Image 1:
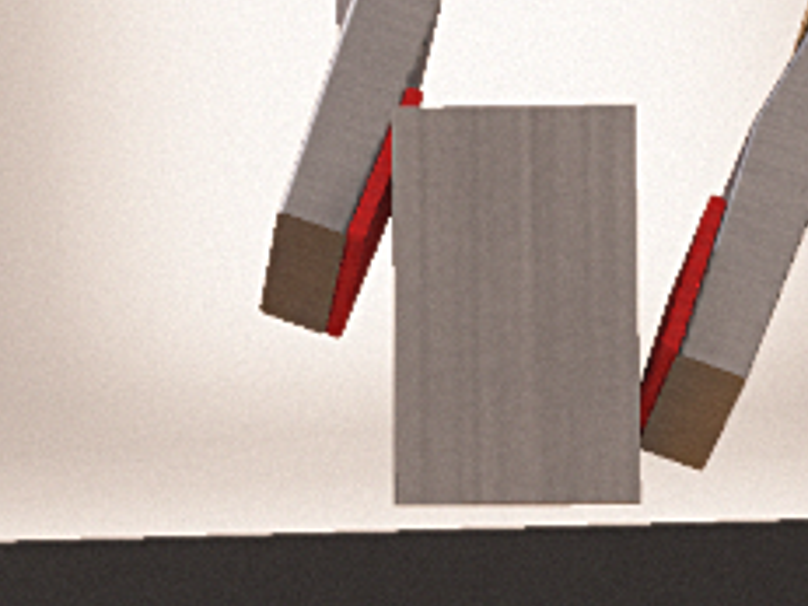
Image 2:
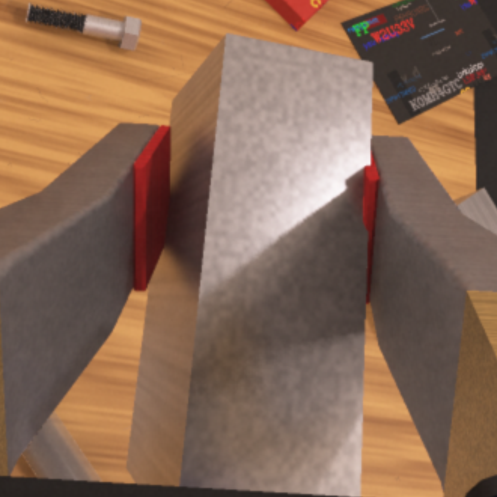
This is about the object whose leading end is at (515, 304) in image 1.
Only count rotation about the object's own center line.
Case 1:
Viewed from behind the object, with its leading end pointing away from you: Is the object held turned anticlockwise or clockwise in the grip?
clockwise
